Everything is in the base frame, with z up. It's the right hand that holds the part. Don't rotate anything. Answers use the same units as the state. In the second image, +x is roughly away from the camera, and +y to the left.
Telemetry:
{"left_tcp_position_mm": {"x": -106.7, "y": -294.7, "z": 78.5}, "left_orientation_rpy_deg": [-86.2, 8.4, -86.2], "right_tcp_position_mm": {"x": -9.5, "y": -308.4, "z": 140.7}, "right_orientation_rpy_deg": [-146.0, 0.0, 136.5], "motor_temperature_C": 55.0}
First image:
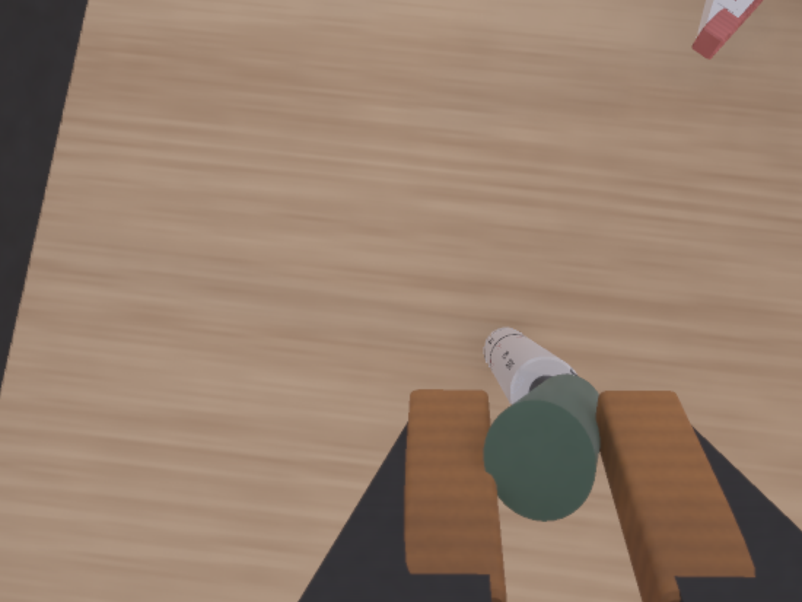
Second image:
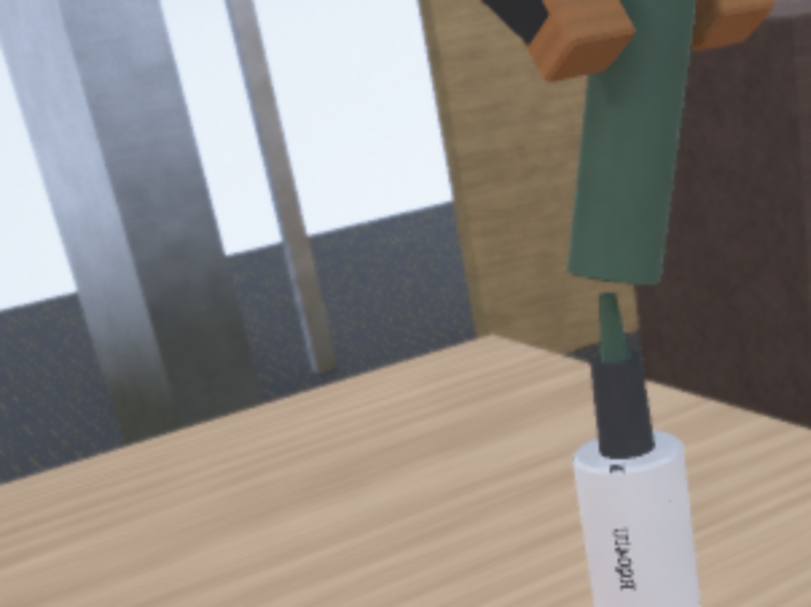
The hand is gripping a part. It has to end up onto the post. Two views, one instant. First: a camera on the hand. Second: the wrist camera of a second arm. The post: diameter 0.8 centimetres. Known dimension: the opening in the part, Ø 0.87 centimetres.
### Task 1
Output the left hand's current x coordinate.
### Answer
-106.7
